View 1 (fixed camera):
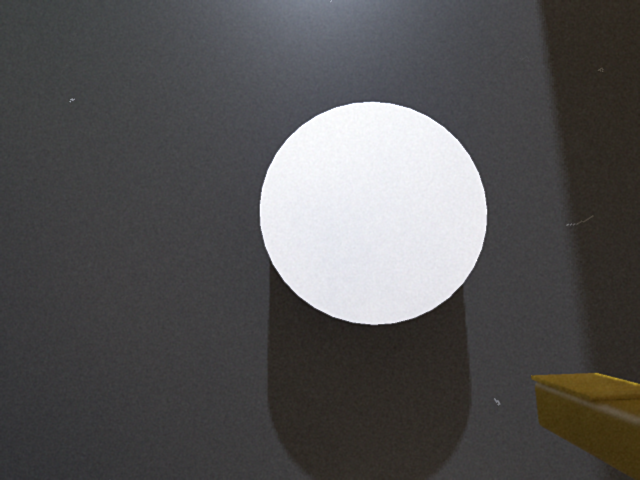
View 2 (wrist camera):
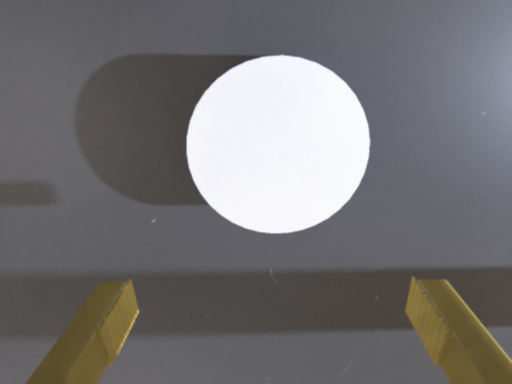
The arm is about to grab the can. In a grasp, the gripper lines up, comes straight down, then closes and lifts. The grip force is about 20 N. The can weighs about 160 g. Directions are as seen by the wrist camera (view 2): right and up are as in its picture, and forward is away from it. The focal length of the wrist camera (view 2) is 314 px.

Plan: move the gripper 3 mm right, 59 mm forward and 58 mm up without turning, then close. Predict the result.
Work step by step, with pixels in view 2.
Open fingertips: (183, 152) and (360, 148)
Their height above the table: 13 mm
Way in: clear.
The fingers overlap it by 22 mm from their tips.
Width at the pads: 84 mm
Once gripped, the pads press on it head-on.
Weight: about 160 g
Center of mass: (276, 144), 4 mm horizontally from the middle of where it's gripped
The pads can hold that.
Answer: It's held firmly, and lifts cleanly.

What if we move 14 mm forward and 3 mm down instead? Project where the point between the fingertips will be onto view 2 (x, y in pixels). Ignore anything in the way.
(268, 290)

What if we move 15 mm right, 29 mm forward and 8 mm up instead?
(300, 255)
